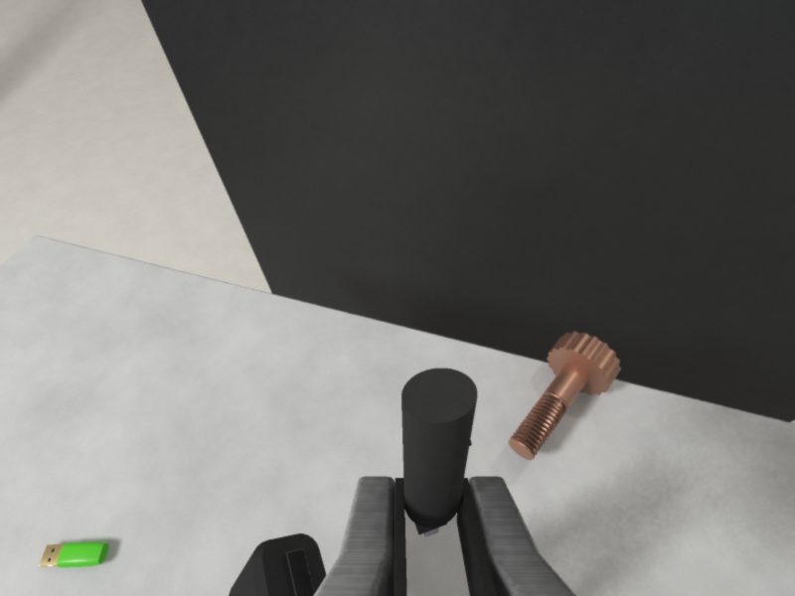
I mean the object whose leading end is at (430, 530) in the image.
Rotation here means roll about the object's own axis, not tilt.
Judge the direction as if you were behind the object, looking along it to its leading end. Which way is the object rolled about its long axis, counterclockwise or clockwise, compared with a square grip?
counterclockwise
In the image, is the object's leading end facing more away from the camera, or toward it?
away
